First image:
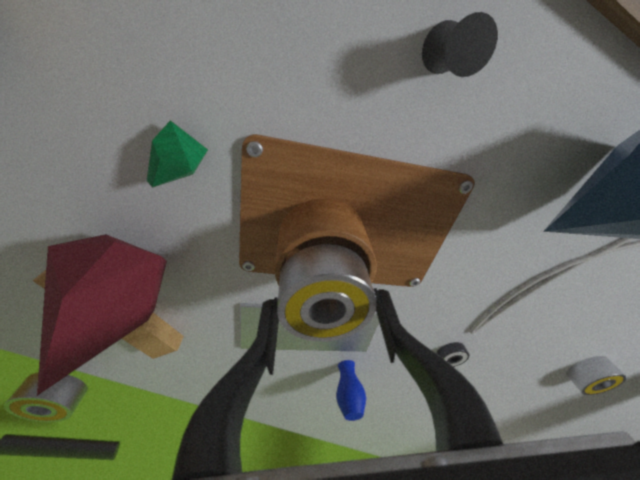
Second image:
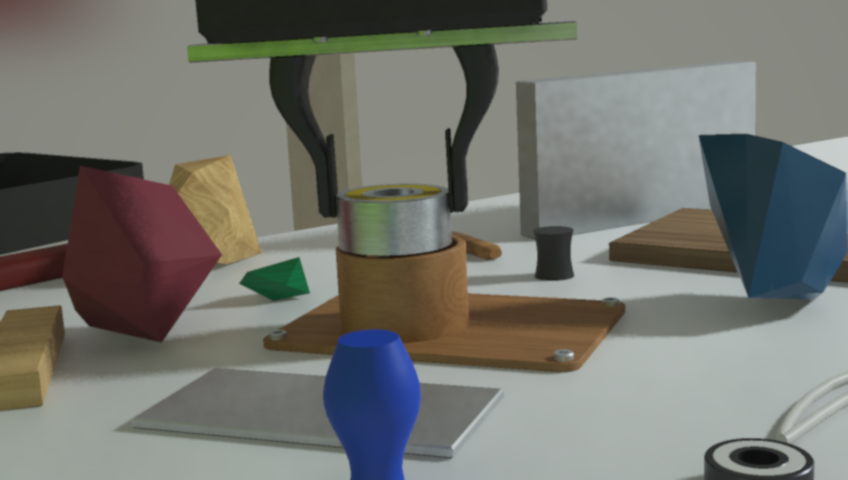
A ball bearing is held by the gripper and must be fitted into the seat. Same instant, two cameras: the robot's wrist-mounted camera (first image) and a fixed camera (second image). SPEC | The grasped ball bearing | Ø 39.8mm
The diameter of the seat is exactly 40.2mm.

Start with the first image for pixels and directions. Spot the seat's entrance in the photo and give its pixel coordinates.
(326, 273)
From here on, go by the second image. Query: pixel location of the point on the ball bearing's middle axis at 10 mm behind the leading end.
(394, 215)
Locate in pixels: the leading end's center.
(395, 243)
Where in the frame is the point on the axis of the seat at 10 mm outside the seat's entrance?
(398, 216)
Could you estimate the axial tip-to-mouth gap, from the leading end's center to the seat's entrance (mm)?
1
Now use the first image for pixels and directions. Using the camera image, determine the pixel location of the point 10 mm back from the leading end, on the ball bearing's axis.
(325, 296)
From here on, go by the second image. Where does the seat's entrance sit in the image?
(400, 244)
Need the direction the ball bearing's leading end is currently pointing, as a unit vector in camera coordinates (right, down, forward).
[0.04, 0.98, 0.20]
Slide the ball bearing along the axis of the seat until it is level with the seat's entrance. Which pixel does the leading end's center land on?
(395, 246)
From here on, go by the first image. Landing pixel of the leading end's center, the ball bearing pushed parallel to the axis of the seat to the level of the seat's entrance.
(323, 278)
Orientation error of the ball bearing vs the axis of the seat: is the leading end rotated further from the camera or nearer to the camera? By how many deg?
0°
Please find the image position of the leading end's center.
(323, 280)
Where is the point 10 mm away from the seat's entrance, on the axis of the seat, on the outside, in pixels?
(328, 289)
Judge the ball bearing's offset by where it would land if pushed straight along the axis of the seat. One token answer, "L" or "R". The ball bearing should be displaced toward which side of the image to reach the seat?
R
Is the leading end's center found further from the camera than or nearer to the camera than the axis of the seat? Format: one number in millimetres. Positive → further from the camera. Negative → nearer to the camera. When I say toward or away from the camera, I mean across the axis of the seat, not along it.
3
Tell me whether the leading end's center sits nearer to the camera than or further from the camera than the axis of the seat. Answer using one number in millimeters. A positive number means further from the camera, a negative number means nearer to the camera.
3
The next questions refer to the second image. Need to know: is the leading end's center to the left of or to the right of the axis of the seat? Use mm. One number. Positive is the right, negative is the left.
-2
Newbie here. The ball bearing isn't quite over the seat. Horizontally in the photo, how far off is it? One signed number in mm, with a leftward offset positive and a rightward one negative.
+2 mm
